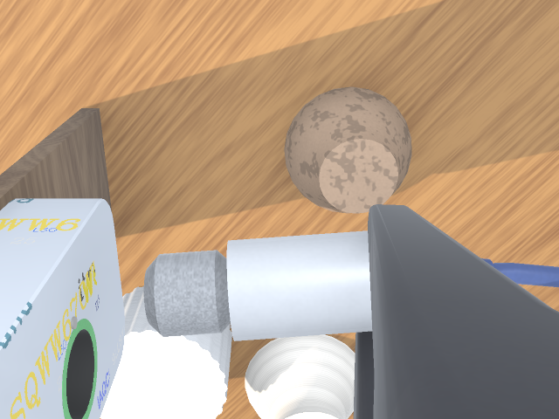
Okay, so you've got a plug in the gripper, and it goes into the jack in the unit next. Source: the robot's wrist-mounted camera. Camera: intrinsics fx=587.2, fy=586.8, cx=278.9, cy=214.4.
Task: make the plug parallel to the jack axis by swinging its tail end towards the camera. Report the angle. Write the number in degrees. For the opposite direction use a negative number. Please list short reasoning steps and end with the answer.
Tip at (150, 296)
30 mm back along its center line: (324, 283)
If it were straight, that would be at (324, 294)
The difference has a component of 0.4 px towards the camera
At about 0.7 px/mm, that's 0.4 / 0.7 = 0.6 mm
Its tail end leans asin(0.6 / 30) = 1° that way, so its tip points away from the camera
Answer: -1

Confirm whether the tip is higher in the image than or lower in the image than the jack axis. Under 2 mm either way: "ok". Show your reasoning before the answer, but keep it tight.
Tip at (150, 296), jack at (81, 374)
Gap along the axis ≈ 11.0 mm
Pushed straight in, it lands at (85, 296)
Its miss has a component of 78.3 px up in the image
Scale that way ≈ 6.05 px/mm
Offset = 78.3 / 6.05 = 12.9 mm
Answer: Higher

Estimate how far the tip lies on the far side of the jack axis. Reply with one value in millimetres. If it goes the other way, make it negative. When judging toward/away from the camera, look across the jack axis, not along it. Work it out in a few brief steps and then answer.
Tip at (150, 296), jack at (81, 374)
Gap along the axis ≈ 11.0 mm
Pushed straight in, it lands at (85, 296)
Its miss has a component of 0.1 px away from the camera
Scale that way ≈ 1.82 px/mm
Offset = 0.1 / 1.82 = 0.1 mm
Answer: 0.1

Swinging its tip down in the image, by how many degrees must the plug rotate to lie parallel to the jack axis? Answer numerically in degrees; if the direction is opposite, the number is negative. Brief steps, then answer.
Tip at (150, 296)
30 mm back along its center line: (324, 283)
If it were straight, that would be at (324, 294)
The difference has a component of 11.1 px up in the image
At about 5.82 px/mm, that's 11.1 / 5.82 = 1.9 mm
Its tail end leans asin(1.9 / 30) = 4° that way, so its tip points down in the image
Answer: -4

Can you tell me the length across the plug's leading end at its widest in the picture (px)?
58

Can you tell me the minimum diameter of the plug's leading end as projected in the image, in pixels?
12

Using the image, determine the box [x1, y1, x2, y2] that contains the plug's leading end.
[143, 267, 156, 325]

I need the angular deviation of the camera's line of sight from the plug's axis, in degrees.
78

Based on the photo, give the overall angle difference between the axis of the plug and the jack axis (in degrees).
4
